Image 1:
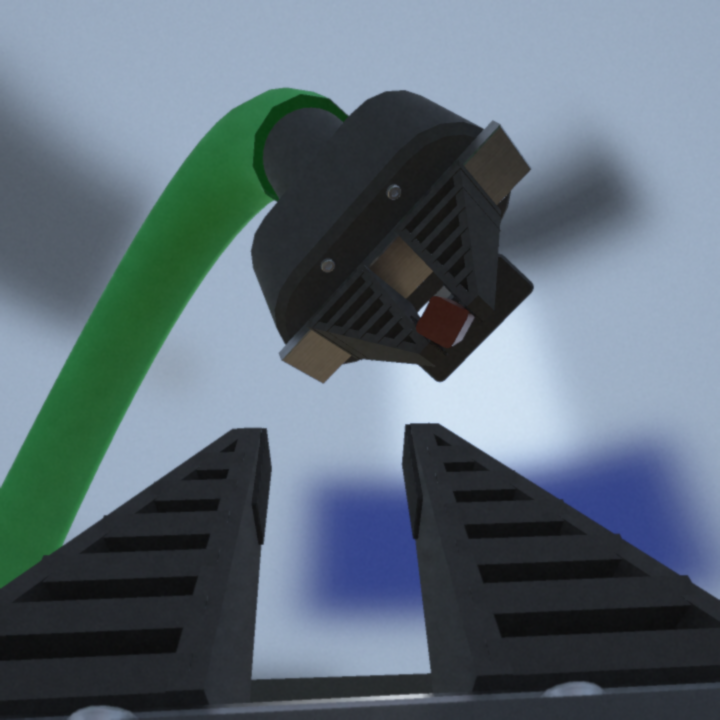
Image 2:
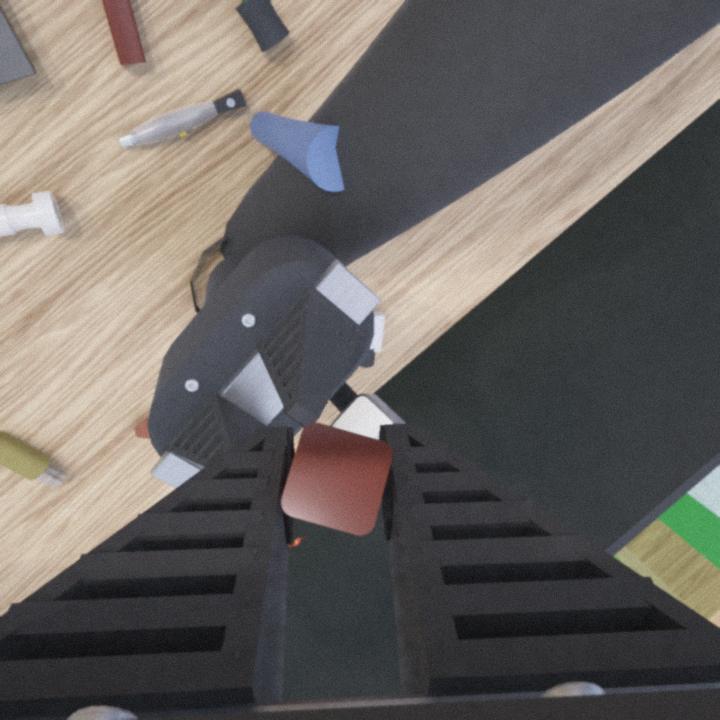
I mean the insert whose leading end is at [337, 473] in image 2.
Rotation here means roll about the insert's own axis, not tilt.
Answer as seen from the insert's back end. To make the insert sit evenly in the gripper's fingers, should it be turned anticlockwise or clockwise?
Anticlockwise
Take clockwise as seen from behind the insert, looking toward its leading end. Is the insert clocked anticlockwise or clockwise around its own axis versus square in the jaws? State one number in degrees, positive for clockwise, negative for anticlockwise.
17
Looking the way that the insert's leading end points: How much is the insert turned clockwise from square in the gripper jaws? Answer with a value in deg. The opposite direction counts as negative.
17
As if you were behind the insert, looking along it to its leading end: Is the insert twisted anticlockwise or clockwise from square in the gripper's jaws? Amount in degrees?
Clockwise, 17°
